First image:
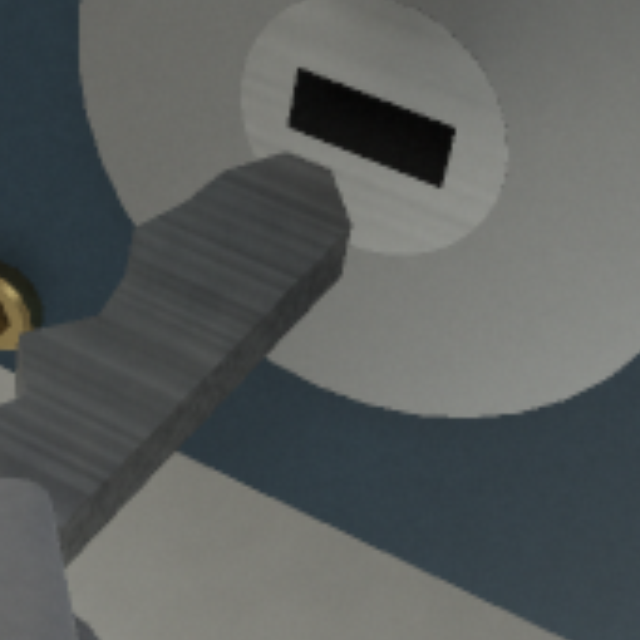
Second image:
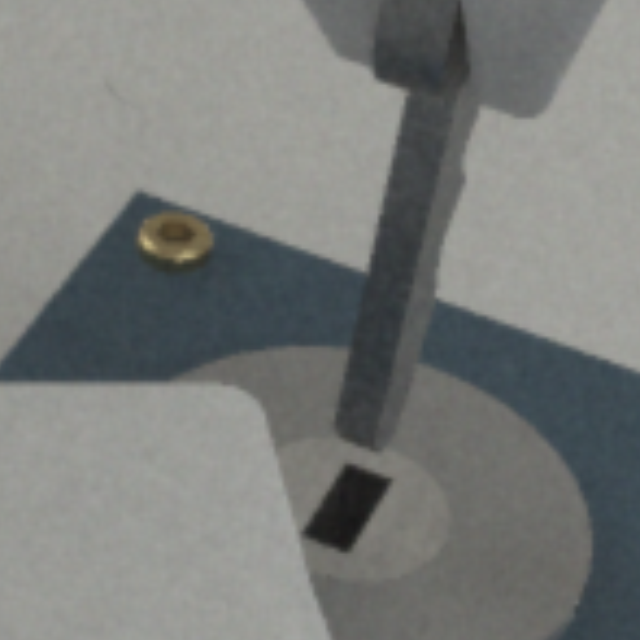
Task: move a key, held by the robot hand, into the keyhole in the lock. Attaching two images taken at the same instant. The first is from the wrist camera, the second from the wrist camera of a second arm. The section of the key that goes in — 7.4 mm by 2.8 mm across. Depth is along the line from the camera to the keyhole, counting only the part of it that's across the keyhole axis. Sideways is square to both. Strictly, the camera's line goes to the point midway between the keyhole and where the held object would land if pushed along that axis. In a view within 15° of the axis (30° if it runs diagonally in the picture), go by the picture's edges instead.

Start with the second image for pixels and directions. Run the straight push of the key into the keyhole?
Yes. It's lined up and straight, so push it straight in.
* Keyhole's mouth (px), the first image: (369, 127)
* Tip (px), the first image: (303, 185)
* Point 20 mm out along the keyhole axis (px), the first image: (141, 354)
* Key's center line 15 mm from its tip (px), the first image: (124, 363)
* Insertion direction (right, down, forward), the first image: [0.60, -0.57, 0.56]
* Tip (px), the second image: (367, 436)
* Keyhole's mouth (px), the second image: (347, 507)
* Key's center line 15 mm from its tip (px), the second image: (413, 241)
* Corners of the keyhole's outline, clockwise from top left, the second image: (346, 462), (393, 480), (348, 555), (299, 536)
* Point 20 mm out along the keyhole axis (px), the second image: (405, 256)
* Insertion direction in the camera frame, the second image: [-0.06, 0.63, 0.78]
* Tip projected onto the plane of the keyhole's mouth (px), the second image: (350, 507)
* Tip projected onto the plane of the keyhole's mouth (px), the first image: (367, 122)
